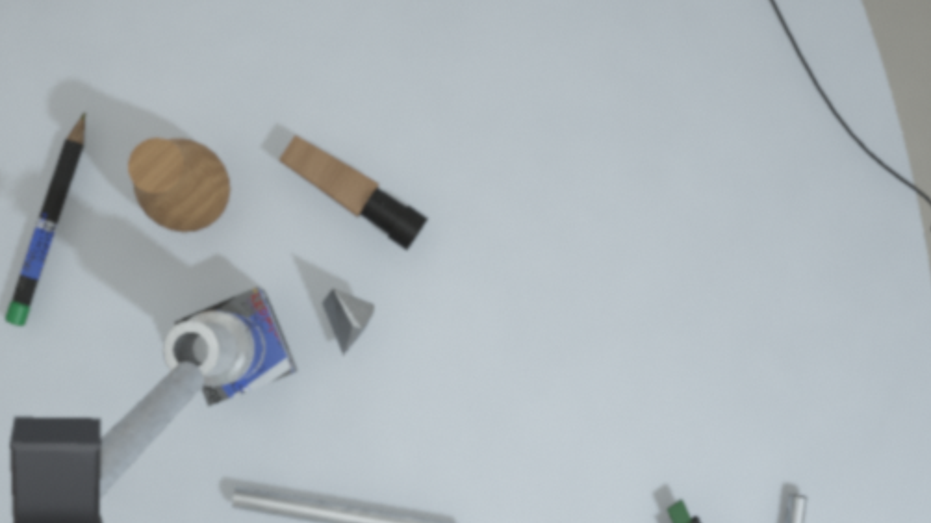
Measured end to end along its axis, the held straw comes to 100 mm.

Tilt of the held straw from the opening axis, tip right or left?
Right
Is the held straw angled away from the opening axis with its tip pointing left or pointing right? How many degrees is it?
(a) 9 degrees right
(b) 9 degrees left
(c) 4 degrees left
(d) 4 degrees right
a
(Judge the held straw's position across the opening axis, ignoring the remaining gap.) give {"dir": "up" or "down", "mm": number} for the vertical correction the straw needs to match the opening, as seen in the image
{"dir": "up", "mm": 8}
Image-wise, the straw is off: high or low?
Low
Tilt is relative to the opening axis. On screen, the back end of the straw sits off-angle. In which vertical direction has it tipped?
Down
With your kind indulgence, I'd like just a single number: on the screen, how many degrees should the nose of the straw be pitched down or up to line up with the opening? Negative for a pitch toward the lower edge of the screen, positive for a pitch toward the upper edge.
-19°
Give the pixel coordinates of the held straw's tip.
(188, 377)
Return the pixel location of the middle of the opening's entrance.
(190, 350)
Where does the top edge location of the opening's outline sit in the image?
(190, 331)
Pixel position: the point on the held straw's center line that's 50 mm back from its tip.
(112, 455)
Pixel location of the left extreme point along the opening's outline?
(172, 349)
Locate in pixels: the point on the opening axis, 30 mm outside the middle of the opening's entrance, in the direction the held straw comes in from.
(167, 351)
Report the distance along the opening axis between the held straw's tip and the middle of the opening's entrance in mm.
Unclear from nearly end-on: roughly 0 to 24 mm. A look from the side would settle it.
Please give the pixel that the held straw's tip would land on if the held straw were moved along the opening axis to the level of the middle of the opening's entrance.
(201, 374)
